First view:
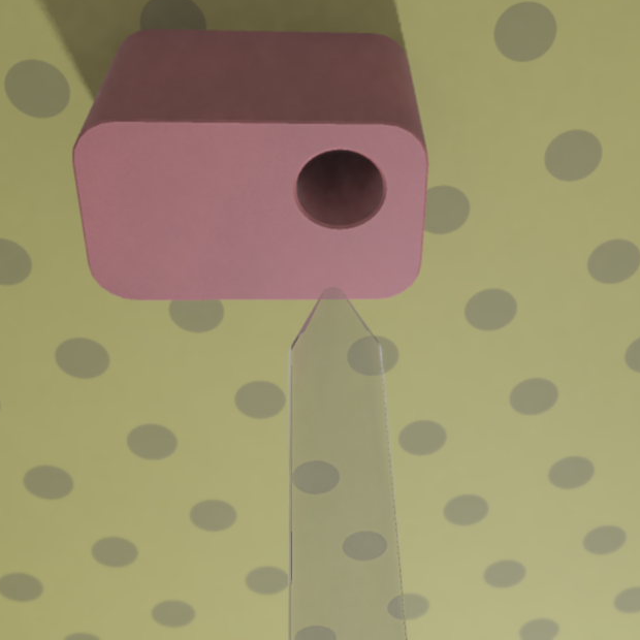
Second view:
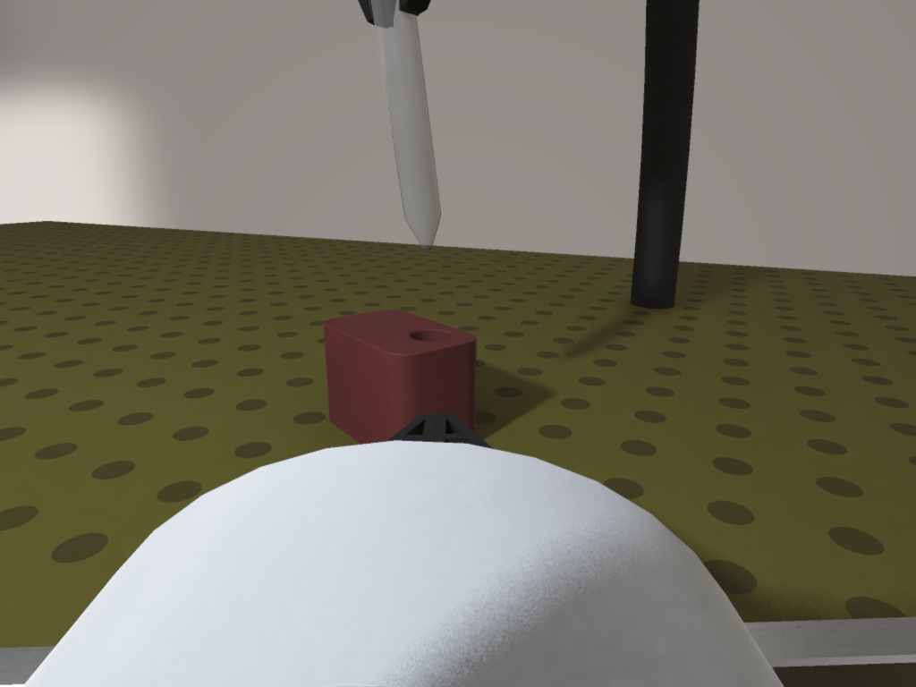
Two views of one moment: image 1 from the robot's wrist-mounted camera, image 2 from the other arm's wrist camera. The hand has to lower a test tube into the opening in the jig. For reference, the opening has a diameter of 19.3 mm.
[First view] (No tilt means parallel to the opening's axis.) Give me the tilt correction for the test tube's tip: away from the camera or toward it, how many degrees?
Away from the camera, 10°
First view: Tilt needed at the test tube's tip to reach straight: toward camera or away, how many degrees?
Away, 10°
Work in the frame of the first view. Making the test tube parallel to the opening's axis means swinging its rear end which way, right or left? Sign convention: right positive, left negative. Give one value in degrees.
-1
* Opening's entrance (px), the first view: (340, 189)
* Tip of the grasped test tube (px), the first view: (332, 294)
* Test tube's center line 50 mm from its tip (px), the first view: (343, 539)
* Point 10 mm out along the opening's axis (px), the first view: (341, 213)
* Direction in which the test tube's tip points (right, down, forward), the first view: [-0.08, -0.67, 0.73]
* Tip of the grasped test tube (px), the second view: (427, 248)
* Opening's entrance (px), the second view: (431, 334)
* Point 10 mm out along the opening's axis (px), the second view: (431, 313)
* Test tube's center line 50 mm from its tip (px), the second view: (410, 128)
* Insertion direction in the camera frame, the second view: [0.00, 0.96, 0.29]
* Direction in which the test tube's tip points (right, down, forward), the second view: [0.12, 0.91, 0.40]
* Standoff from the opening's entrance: 39.0 mm
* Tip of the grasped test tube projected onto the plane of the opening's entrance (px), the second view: (428, 333)
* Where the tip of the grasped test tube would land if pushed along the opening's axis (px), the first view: (330, 189)
